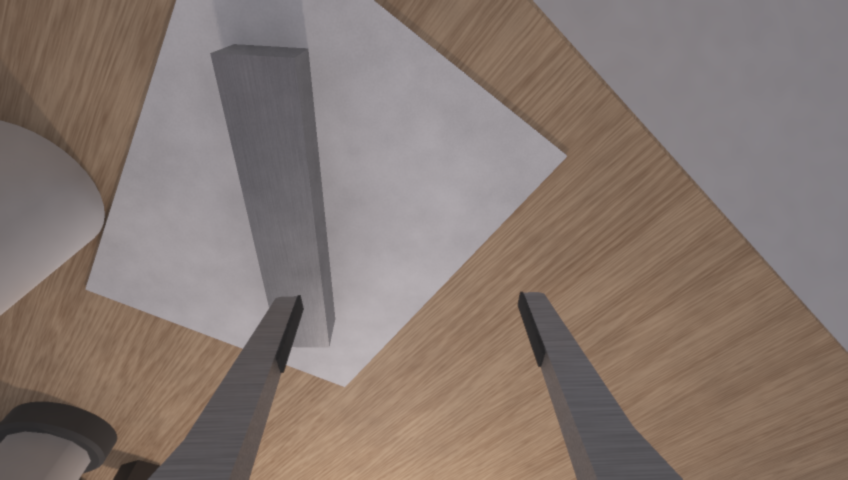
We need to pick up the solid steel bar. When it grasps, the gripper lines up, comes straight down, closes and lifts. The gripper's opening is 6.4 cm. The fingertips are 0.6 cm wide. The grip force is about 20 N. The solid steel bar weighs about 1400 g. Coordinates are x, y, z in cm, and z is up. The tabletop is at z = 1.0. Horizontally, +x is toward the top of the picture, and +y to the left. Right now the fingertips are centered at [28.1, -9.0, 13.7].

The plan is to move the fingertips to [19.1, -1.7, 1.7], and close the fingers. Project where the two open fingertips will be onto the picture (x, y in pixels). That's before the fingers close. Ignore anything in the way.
[257, 279] and [352, 277]

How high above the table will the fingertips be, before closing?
0.7 cm

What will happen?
It swings in the fingers, since they grip too far from its center of mass.
